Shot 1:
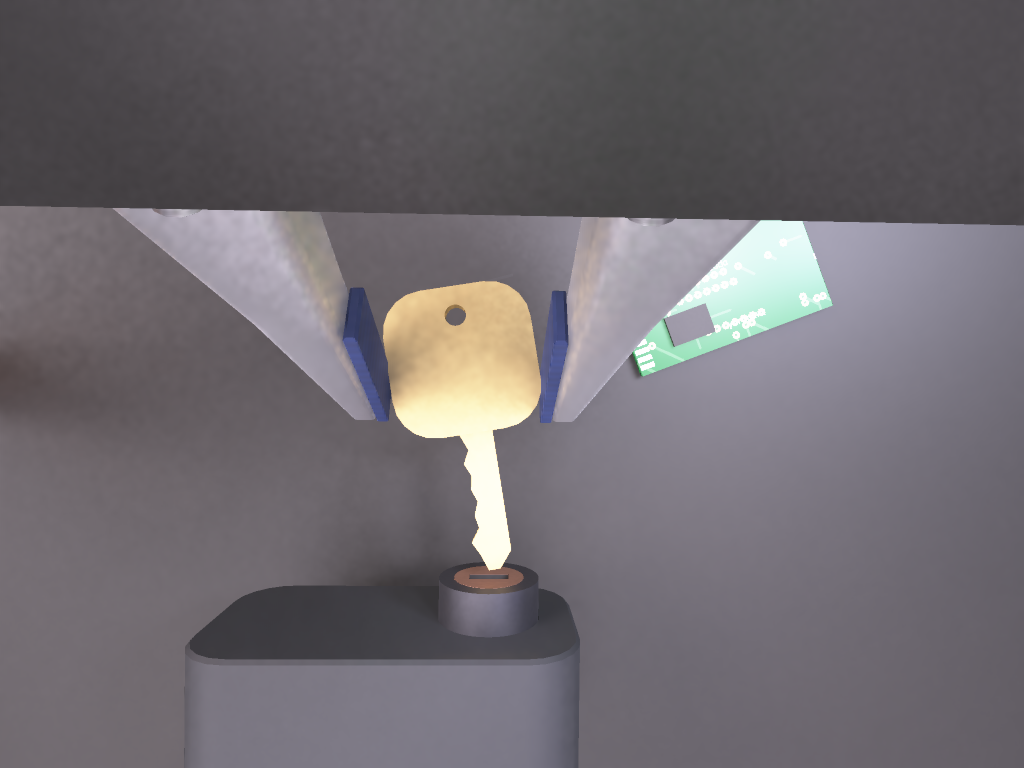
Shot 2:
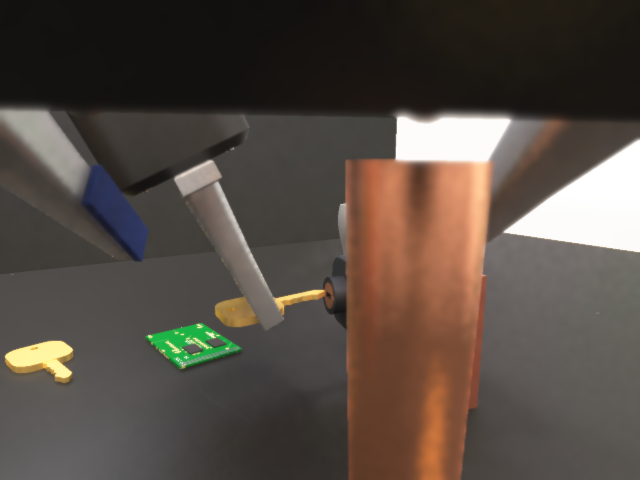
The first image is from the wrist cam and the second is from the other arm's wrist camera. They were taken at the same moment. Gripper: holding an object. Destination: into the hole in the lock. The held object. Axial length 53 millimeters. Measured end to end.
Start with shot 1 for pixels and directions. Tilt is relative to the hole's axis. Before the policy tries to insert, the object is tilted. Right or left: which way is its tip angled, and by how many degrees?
Right, 10 degrees

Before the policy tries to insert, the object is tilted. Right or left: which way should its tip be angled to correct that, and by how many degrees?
Left, 10 degrees

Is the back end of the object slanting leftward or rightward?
It slants leftward.

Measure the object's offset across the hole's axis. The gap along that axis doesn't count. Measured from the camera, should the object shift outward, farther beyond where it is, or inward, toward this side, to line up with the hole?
Outward

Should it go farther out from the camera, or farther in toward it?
Farther out from the camera, 1.3 mm.

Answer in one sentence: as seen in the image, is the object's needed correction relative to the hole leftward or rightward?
Its needed correction is leftward.

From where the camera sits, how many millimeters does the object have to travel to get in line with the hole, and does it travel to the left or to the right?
1.1 mm, to the left

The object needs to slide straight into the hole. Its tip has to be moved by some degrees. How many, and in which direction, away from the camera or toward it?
4 degrees, away from the camera.
